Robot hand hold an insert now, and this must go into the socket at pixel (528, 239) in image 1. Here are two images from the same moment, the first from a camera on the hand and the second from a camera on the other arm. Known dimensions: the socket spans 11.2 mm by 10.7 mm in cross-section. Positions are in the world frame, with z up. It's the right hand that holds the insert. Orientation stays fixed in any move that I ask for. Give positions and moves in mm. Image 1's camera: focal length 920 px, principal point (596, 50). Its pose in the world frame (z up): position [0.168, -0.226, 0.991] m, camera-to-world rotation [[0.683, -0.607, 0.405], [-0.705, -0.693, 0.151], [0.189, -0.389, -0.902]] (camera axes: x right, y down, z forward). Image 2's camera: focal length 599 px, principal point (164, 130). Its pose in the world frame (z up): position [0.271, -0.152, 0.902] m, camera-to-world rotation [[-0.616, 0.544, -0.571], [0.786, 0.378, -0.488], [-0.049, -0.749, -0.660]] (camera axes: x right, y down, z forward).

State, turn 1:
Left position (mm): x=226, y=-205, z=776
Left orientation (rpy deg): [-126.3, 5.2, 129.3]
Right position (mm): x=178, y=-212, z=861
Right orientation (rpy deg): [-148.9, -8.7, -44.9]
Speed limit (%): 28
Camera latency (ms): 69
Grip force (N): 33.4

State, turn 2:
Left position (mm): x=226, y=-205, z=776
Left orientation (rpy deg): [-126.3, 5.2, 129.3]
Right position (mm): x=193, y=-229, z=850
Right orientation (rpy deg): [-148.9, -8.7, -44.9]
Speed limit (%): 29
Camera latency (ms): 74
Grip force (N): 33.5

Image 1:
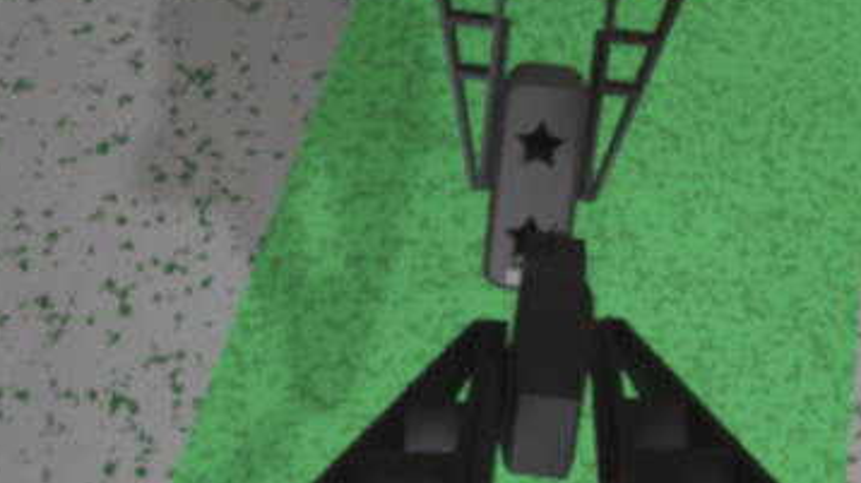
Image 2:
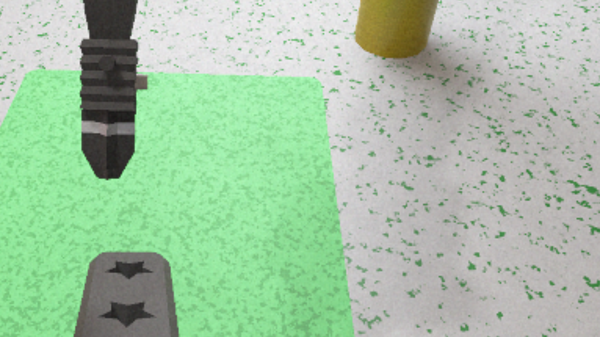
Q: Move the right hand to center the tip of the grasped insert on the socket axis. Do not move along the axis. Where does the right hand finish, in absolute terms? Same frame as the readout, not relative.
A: x=185, y=-231, z=845

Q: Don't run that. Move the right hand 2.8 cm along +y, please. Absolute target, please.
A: x=193, y=-201, z=850

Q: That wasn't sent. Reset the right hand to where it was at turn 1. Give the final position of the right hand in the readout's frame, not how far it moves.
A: x=178, y=-212, z=861

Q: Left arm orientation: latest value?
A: [-126.3, 5.2, 129.3]
